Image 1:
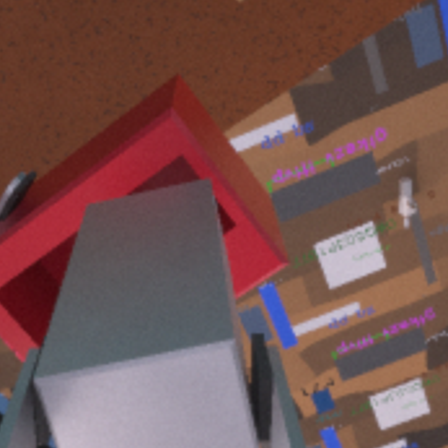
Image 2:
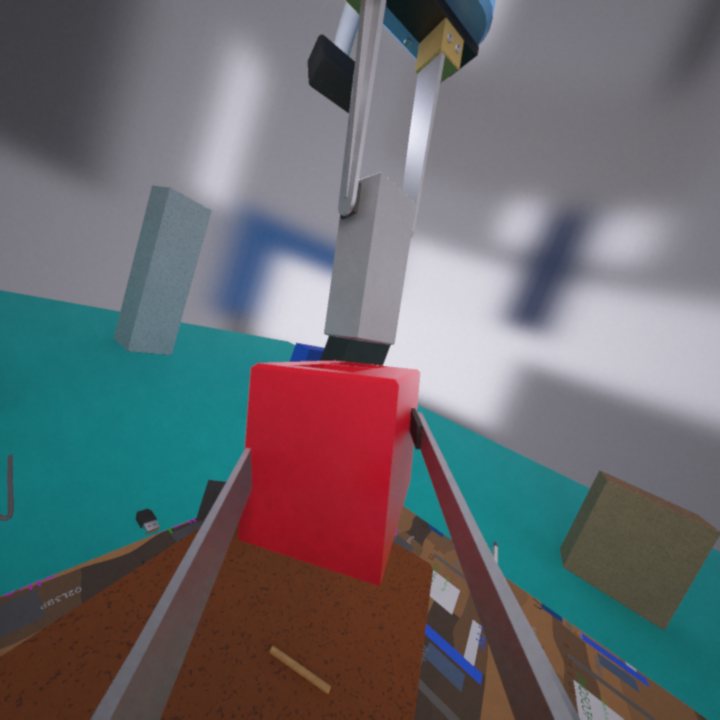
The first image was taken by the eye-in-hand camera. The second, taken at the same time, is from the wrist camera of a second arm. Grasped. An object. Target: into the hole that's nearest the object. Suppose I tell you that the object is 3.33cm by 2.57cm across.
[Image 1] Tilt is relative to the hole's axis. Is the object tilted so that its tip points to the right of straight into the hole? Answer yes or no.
no
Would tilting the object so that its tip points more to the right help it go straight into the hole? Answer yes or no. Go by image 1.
yes
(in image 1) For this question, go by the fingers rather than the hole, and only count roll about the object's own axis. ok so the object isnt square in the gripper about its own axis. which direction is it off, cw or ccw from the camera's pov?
ccw
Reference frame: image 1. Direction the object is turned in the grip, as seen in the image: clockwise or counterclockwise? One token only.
counterclockwise
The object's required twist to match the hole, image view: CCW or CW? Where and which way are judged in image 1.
CCW
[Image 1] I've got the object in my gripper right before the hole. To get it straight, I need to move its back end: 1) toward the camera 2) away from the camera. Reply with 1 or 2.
1
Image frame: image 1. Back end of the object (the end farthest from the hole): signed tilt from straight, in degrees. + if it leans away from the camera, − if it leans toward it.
2.3°
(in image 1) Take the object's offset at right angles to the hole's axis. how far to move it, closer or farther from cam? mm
farther, 2.1 mm
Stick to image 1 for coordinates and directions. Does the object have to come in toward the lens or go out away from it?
out
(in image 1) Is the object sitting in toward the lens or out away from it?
in
